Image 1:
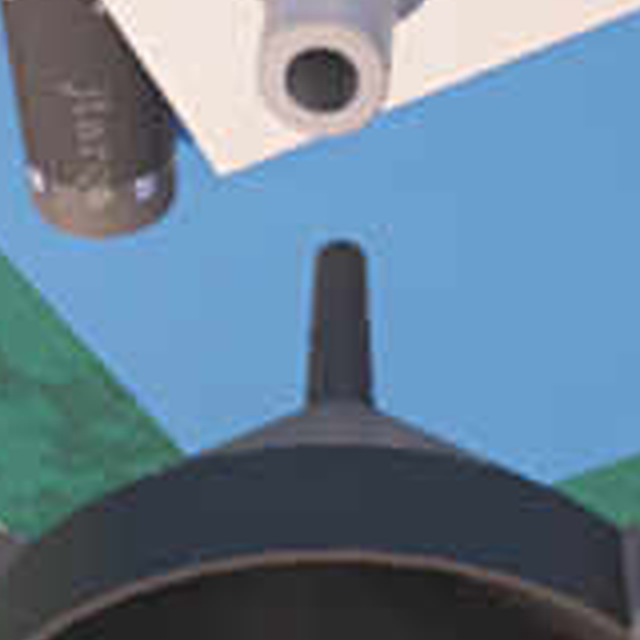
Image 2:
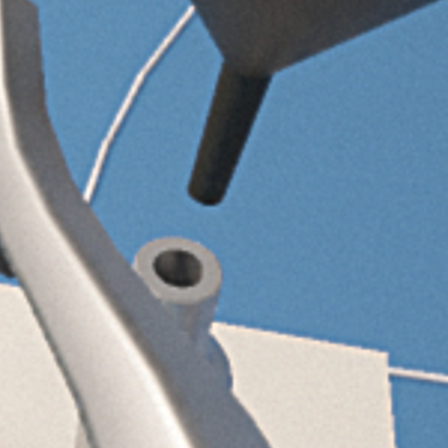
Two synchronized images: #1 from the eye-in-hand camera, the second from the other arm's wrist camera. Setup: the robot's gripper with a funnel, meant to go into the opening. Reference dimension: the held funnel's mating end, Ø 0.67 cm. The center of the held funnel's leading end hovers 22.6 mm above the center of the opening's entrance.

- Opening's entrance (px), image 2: [178, 268]
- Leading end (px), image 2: [205, 192]
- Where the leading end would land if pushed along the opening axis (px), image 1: [355, 117]

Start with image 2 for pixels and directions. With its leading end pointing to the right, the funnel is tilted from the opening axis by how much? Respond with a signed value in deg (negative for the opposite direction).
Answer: -5

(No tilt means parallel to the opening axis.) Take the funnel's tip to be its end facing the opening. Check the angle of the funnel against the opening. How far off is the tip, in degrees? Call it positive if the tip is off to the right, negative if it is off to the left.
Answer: -5°

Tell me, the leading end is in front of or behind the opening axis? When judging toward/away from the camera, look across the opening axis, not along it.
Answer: In front
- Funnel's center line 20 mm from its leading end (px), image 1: [339, 396]
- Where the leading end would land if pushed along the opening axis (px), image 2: [184, 295]
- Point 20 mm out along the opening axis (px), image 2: [196, 178]
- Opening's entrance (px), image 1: [321, 80]
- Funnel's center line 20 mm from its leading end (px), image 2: [242, 84]

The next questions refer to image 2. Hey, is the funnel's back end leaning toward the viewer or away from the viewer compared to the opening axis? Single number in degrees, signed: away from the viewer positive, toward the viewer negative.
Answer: 2

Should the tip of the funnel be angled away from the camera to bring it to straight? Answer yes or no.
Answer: yes
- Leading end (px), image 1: [340, 261]
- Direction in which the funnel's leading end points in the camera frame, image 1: [0.00, -0.80, 0.60]
